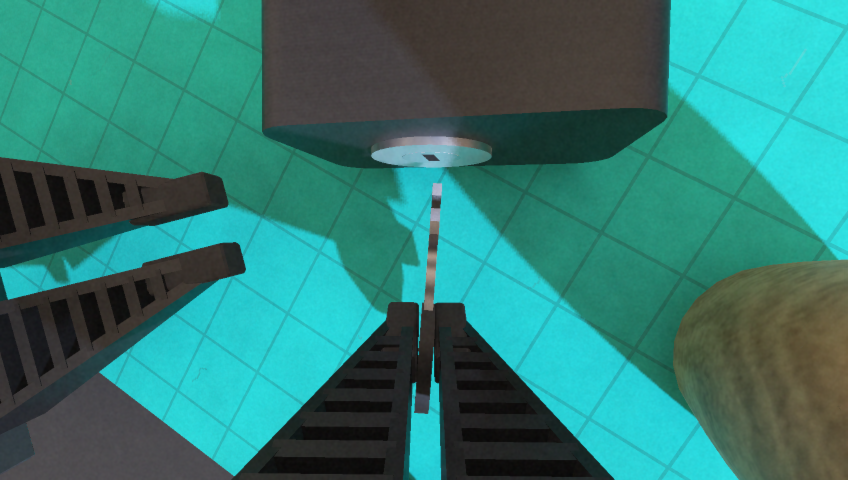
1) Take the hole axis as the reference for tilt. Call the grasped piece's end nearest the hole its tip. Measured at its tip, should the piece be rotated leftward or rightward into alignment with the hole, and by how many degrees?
Leftward, 4°
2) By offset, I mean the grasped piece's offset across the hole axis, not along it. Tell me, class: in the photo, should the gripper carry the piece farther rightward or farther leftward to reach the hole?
It should carry it farther leftward.
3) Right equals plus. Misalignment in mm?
1.6 mm
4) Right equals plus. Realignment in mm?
-1.6 mm
